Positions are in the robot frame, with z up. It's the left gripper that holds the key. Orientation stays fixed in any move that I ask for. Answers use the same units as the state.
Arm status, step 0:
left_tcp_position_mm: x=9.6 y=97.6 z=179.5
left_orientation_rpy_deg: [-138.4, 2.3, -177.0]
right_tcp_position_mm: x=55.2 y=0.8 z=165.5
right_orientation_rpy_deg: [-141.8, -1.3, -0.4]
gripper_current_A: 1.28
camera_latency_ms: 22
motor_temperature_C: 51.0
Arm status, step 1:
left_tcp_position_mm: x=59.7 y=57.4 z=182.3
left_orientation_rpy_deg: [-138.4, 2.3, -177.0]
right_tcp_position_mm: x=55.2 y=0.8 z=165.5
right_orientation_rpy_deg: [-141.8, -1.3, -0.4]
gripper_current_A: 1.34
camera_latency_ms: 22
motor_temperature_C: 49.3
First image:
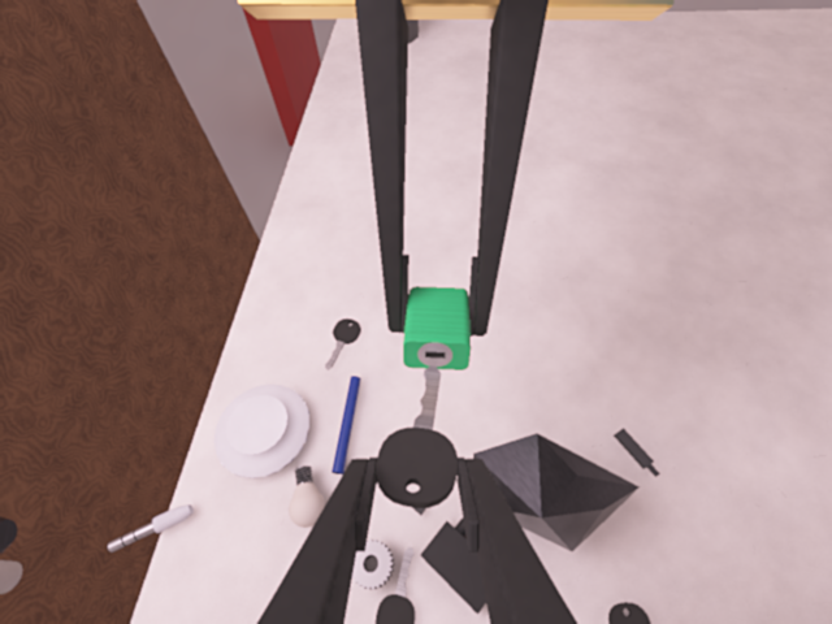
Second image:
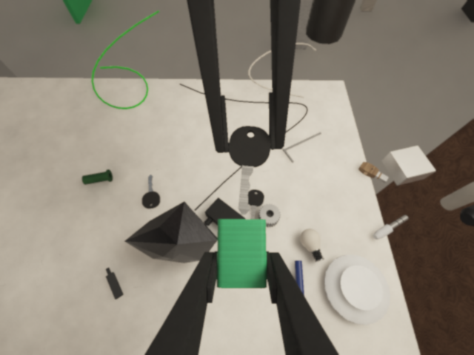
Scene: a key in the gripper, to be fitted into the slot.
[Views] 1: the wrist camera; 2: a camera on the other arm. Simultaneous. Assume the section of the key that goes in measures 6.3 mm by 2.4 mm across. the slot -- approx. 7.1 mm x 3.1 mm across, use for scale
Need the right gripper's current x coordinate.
55.2
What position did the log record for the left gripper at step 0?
x=9.6 y=97.6 z=179.5
